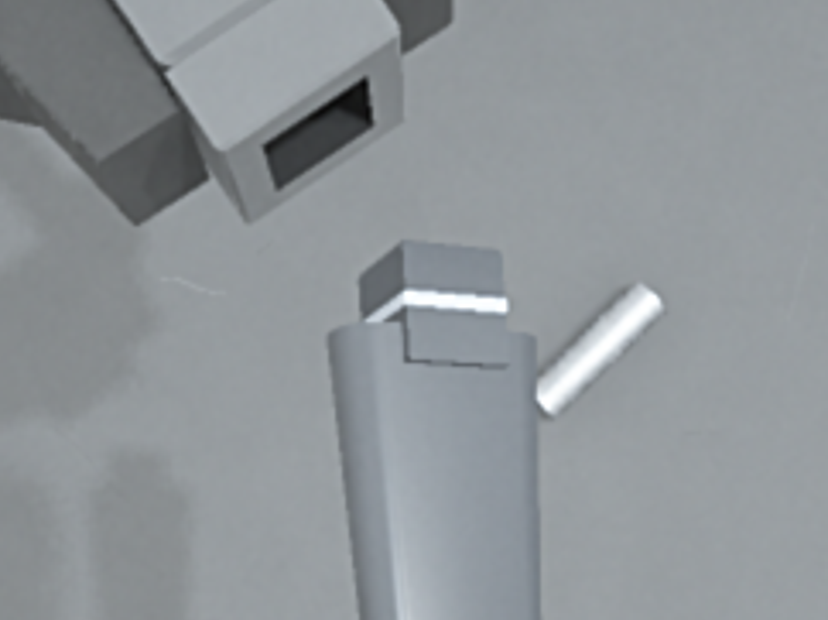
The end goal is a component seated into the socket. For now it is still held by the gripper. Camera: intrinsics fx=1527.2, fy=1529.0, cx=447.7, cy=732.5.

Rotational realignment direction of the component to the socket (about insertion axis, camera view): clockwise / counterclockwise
counterclockwise
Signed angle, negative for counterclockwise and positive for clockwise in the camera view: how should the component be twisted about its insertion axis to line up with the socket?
-27°
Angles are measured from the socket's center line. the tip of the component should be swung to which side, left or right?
left
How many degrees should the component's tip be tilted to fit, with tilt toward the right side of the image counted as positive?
-30°
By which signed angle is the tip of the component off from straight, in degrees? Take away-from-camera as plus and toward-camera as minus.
+6°
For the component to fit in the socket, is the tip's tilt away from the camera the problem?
Yes
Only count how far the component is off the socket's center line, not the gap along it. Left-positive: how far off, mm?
-1.5 mm
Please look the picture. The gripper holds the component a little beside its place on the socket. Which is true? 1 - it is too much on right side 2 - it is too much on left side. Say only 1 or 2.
1
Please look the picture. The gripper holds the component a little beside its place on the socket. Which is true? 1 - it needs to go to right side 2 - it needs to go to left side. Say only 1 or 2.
2
